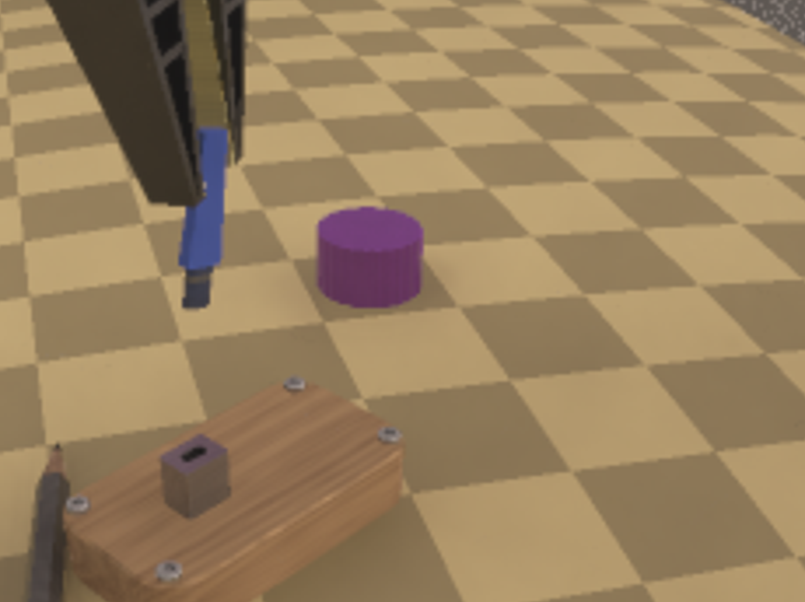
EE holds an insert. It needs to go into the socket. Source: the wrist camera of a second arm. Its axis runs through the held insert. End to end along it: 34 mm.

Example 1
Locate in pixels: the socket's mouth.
x=193, y=453

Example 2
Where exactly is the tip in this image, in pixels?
x=195, y=306

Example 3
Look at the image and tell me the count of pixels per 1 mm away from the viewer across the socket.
2.8

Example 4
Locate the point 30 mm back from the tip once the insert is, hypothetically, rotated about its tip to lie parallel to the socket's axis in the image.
x=183, y=156

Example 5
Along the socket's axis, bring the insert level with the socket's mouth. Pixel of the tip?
x=209, y=481

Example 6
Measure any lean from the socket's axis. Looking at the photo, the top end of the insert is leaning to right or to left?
right

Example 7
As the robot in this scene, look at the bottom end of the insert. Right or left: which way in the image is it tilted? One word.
left

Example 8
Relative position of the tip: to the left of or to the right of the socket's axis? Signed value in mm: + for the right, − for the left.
2.7

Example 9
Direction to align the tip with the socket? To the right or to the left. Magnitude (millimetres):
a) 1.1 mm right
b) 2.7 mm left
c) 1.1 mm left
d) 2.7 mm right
b

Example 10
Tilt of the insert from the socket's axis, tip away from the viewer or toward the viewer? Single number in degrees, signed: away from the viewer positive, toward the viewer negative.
-6

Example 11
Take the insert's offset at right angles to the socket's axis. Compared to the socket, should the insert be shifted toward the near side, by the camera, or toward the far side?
Toward the far side, 10.2 mm.

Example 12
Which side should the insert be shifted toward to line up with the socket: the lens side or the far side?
the far side

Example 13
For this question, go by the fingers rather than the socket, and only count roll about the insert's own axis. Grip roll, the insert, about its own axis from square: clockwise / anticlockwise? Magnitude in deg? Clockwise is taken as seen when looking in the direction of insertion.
Unclear from this view: probably between 63 degrees clockwise and 11 degrees clockwise. I'd look again from closer, or from another side.

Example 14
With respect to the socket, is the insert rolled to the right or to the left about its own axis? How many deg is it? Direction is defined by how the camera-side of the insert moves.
Unclear from this view: somewhere between 40 degrees left and 12 degrees right. I'd look again from closer, or from another side.
